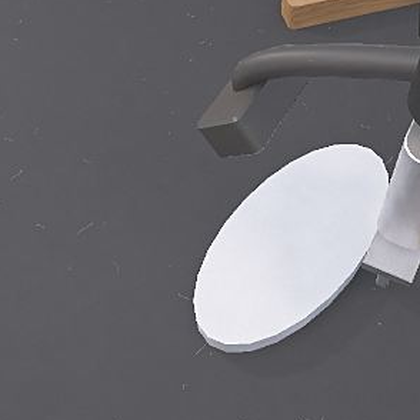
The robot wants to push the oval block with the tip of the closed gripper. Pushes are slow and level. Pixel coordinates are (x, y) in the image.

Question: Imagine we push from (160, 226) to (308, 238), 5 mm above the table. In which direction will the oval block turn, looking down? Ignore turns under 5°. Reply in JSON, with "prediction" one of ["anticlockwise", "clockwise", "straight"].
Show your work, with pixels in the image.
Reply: In the image, it goes mostly right.
The center of mass is at (296, 239).
The push's line passes through the center of mass.
Pushing right, through the center of mass, slides it with almost no turn.
Answer: {"prediction": "straight"}
